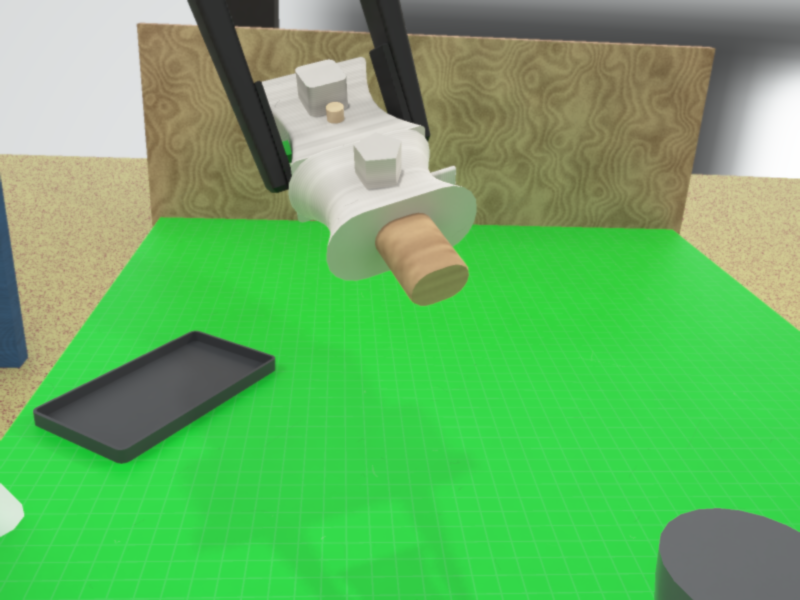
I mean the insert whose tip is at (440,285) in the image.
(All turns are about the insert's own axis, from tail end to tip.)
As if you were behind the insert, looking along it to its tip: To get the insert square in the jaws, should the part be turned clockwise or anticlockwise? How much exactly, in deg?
2.9° clockwise
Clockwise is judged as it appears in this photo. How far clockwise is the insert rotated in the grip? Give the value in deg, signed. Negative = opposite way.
2.9
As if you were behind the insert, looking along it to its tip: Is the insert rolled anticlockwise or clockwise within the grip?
Anticlockwise
